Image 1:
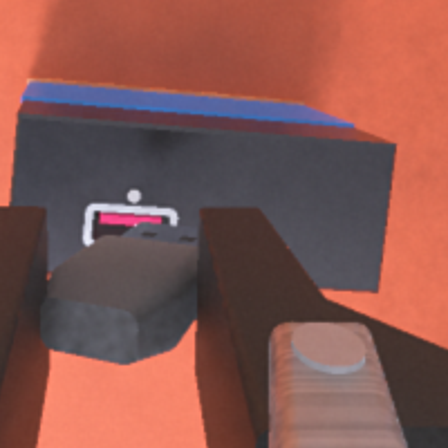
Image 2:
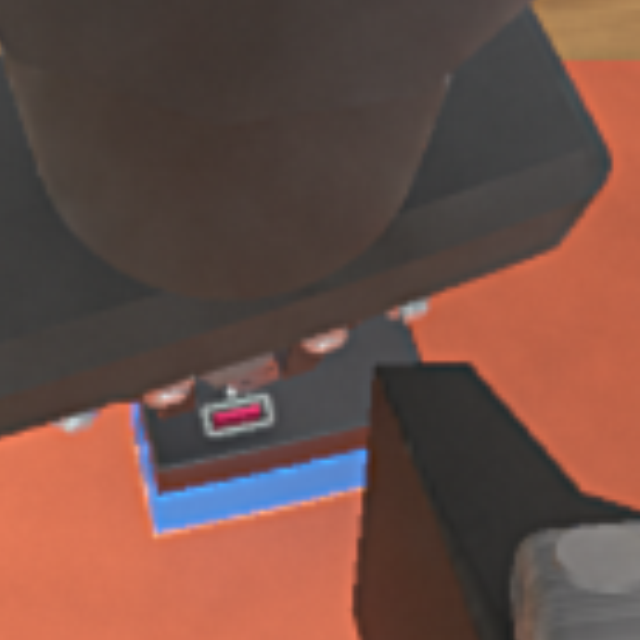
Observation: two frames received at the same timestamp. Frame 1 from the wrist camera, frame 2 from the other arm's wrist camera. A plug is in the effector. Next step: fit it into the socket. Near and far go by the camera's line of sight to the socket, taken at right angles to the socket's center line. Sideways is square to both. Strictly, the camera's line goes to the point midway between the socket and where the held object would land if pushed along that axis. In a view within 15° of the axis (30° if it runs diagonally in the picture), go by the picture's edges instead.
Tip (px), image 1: (181, 241)
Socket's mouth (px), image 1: (130, 227)
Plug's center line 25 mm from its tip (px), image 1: (108, 311)
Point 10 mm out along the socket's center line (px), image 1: (137, 250)
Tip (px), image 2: (265, 373)
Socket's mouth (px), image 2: (238, 415)
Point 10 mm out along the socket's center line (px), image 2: (241, 396)
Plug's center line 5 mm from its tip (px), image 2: (255, 367)
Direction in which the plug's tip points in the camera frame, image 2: [0.45, 0.44, 0.78]
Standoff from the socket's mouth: 13 mm
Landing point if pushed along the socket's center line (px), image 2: (260, 398)
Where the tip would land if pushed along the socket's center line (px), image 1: (166, 213)
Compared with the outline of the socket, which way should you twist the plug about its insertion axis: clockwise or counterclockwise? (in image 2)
Twist it clockwise.
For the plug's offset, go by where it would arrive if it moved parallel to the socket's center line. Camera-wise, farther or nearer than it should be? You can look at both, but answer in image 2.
Farther
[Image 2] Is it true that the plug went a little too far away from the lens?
Yes
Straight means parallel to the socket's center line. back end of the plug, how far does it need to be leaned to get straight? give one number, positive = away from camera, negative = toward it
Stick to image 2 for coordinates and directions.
+12.5°
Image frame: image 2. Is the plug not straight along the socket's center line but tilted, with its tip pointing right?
Yes
